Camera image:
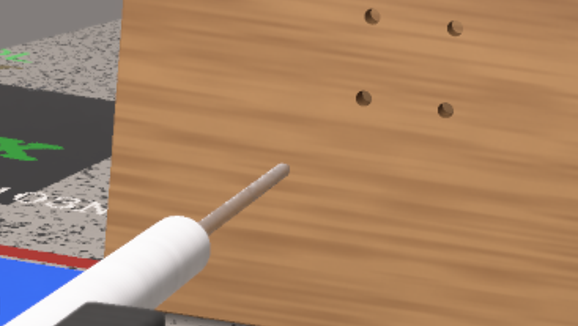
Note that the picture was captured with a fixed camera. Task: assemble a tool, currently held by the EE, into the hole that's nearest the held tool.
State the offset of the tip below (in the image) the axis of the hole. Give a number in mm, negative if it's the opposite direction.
+2.0
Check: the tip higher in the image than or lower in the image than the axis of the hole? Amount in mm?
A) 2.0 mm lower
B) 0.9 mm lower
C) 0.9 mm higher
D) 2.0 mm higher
A
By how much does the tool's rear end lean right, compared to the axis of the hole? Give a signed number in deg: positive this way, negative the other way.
-0.3
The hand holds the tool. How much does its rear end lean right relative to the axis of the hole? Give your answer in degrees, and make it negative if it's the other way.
-0.3
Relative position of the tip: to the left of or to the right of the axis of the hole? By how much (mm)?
0.4 mm left
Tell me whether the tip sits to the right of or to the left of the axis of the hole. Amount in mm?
0.4 mm left
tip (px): [288, 165]
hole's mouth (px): [363, 98]
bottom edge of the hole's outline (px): [363, 106]
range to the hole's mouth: 23.2 cm
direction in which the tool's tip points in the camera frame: [0.07, -0.17, 0.98]
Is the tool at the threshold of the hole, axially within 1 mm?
no
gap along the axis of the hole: 41.1 mm
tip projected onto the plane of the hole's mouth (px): [361, 110]
